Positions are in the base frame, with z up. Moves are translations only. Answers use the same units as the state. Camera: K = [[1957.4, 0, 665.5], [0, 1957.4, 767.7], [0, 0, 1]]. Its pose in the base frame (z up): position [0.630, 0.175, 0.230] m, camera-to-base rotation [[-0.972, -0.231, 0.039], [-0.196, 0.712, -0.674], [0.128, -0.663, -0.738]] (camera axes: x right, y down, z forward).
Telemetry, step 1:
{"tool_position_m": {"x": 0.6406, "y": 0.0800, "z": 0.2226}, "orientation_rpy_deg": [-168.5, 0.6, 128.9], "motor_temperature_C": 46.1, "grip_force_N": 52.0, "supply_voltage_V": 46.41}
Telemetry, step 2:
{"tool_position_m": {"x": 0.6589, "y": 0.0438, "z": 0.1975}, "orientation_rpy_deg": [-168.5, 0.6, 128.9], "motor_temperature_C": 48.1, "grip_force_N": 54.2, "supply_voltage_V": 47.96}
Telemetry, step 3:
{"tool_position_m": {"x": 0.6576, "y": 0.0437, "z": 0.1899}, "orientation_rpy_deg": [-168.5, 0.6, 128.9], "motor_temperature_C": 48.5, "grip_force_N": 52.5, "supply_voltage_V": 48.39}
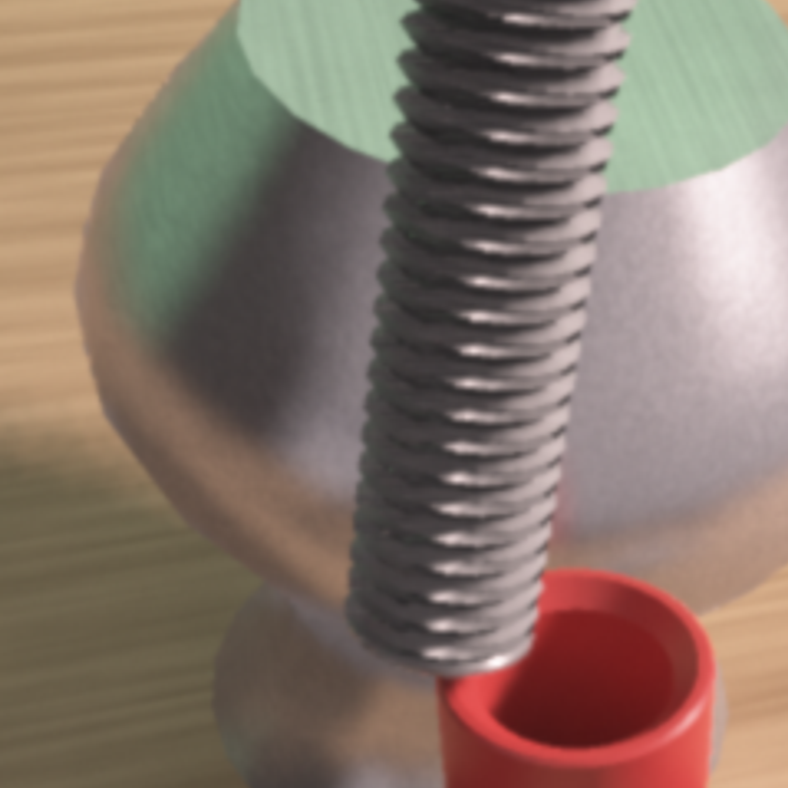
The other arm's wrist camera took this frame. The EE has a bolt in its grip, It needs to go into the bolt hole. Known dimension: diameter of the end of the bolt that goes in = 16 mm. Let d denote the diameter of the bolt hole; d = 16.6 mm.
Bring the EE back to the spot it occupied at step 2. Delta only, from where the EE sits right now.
{"x": 0.0013, "y": 0.0001, "z": 0.0076}
